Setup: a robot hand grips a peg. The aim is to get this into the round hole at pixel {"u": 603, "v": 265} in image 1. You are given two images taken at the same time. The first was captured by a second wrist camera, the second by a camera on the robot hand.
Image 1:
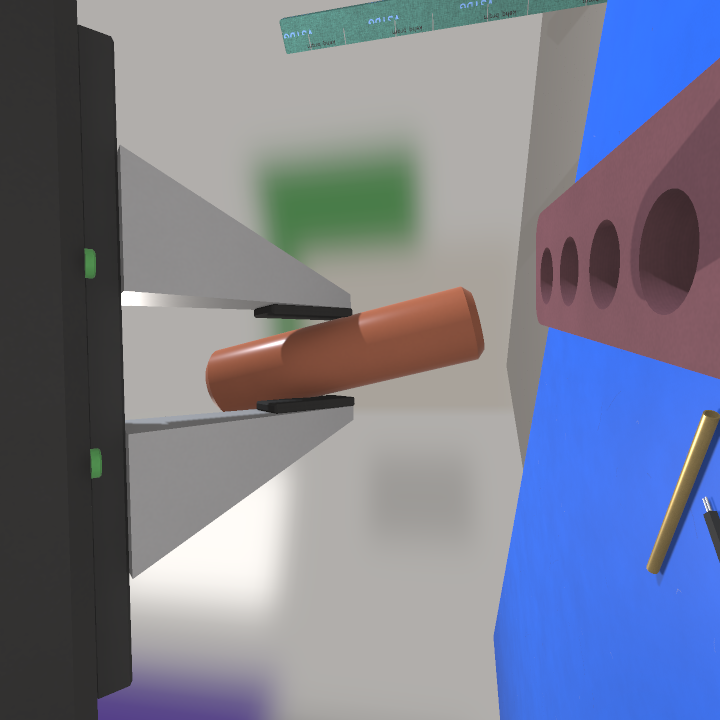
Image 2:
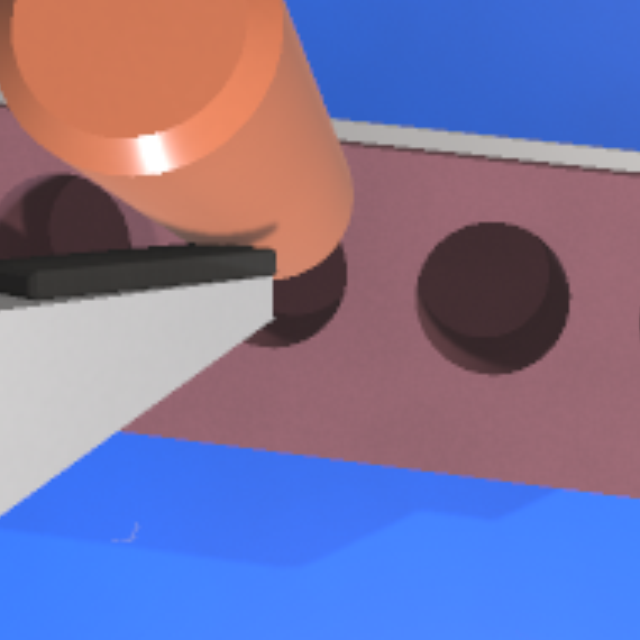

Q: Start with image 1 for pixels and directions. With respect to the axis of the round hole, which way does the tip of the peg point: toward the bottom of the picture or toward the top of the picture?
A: up
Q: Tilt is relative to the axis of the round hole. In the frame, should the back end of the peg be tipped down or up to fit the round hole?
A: up
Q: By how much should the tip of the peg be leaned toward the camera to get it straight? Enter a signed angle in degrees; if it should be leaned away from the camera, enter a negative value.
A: 2°
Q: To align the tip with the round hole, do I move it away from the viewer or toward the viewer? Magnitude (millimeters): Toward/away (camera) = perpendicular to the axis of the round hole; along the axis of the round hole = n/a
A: 2.1 mm toward
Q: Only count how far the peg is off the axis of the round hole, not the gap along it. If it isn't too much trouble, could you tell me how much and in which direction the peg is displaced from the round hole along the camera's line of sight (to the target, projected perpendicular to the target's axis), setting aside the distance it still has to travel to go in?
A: 2.1 mm away from the camera
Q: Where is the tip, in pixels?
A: (477, 321)
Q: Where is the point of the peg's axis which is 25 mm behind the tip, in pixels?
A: (382, 344)
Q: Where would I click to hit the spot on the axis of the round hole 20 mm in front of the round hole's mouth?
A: (514, 270)
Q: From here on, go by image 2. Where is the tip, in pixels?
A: (271, 198)
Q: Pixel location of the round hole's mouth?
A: (271, 272)
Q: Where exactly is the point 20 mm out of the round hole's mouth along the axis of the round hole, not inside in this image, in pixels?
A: (252, 290)
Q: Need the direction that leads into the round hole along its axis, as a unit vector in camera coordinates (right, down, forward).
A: [0.09, -0.01, 1.00]
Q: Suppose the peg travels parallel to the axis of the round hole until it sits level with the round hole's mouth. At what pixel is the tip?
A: (295, 186)
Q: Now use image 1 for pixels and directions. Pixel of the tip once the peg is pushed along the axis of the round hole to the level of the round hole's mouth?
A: (599, 316)
